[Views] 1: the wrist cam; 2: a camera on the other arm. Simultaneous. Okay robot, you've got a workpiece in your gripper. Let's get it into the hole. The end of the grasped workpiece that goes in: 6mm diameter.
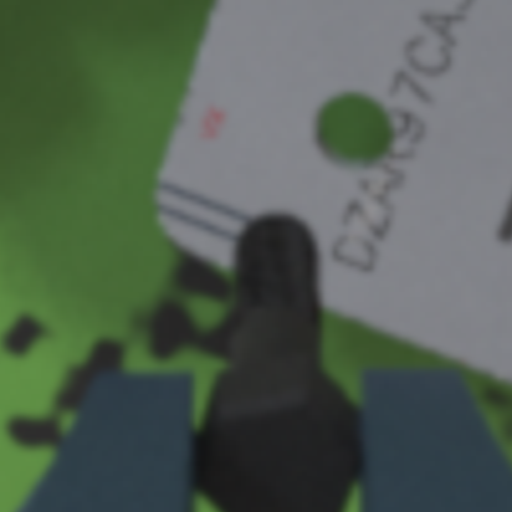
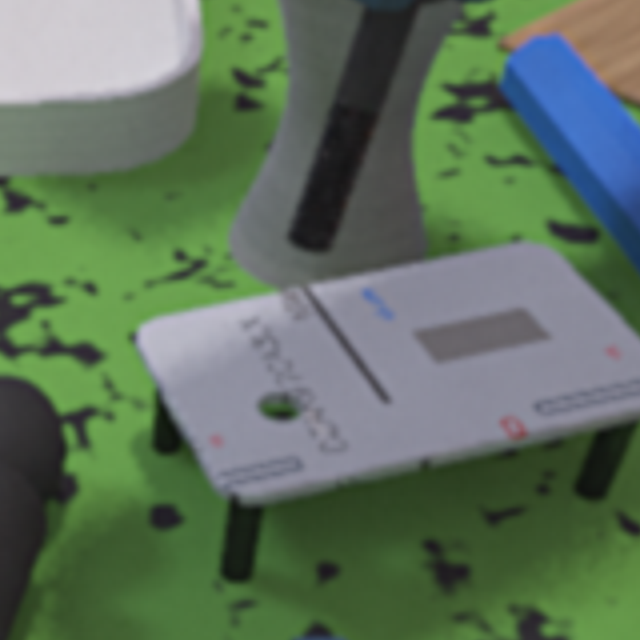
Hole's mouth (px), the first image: (353, 131)
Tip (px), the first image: (276, 249)
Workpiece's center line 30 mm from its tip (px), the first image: (278, 433)
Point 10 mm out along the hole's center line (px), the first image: (324, 175)
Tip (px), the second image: (308, 243)
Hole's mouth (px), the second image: (280, 406)
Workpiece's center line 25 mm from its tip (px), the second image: (383, 30)
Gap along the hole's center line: 25.4 mm
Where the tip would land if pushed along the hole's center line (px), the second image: (281, 406)
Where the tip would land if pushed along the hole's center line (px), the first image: (355, 131)
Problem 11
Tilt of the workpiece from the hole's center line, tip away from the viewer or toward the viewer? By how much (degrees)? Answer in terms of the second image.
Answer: Toward, 11°
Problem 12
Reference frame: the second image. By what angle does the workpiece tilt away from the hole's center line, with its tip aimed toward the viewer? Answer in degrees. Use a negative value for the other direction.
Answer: 11
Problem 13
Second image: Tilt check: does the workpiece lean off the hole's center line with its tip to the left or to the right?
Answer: Left
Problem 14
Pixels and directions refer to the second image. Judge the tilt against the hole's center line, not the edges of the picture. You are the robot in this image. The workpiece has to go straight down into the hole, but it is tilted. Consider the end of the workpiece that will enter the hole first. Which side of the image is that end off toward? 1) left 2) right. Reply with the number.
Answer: 1
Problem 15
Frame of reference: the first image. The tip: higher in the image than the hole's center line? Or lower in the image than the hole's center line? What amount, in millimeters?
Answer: 0.0 mm
